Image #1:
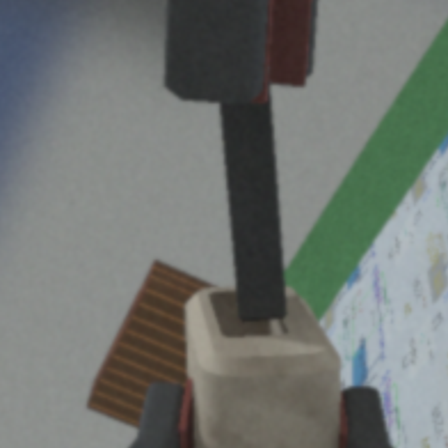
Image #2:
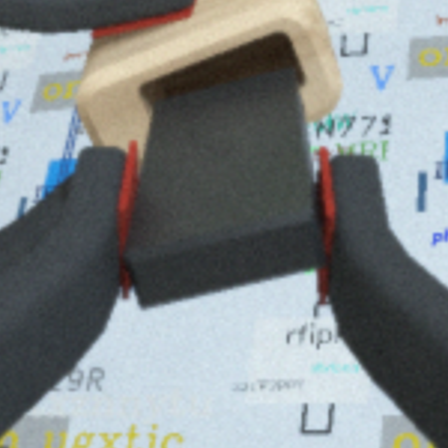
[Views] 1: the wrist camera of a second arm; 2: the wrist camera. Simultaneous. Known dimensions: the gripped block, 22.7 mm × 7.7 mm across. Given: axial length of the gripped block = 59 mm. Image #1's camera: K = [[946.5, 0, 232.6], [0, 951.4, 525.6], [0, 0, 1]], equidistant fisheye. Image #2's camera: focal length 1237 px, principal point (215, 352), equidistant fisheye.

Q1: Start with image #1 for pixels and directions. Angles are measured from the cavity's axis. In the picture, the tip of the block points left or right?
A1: right

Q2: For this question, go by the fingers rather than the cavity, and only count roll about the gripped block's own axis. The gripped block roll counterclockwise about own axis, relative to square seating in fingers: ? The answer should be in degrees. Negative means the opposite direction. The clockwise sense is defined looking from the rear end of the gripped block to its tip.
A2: 17
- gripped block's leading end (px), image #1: (262, 301)
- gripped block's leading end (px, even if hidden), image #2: (229, 104)
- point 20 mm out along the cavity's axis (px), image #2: (223, 135)

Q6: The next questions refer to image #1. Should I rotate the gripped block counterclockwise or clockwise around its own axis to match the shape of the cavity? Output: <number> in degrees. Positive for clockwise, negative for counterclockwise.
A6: -7
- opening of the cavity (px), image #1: (246, 311)
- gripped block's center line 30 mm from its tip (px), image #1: (247, 122)
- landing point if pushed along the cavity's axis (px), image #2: (229, 100)

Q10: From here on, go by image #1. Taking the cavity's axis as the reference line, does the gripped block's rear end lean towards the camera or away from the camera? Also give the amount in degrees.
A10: 0°
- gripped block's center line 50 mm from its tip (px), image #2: (225, 232)
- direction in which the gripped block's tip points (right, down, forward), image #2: [0.02, -0.49, 0.87]
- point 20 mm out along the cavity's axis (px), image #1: (244, 194)
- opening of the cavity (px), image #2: (222, 86)
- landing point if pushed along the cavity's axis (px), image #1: (262, 310)

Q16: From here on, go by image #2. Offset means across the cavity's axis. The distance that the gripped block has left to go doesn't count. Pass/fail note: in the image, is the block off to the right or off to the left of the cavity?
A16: Off to the right

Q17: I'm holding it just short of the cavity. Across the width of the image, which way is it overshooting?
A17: To the right.
